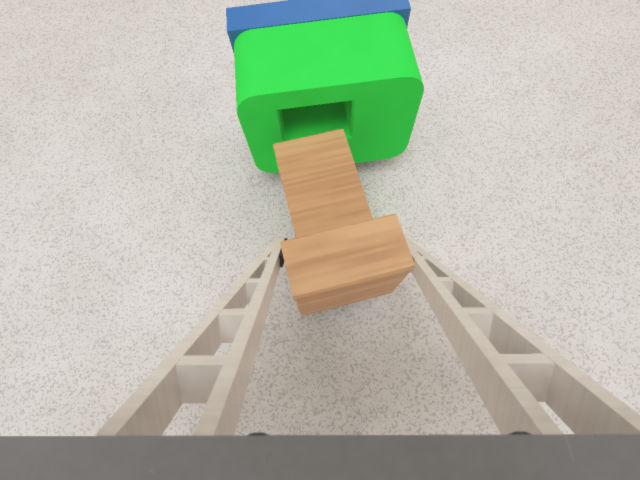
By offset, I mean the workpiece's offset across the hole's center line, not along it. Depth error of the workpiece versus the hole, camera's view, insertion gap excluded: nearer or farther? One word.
farther
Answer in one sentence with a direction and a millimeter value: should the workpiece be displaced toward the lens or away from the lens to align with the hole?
It should be displaced 6.8 mm toward the lens.
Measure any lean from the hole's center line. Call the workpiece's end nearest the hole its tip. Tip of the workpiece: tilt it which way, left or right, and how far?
7° to the right
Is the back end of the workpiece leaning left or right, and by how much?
Right, 7°
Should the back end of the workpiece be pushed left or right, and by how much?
Left, 7°
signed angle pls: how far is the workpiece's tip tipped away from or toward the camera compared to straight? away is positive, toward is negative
-3°
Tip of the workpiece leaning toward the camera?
Yes
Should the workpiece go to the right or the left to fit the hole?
It should go to the right.
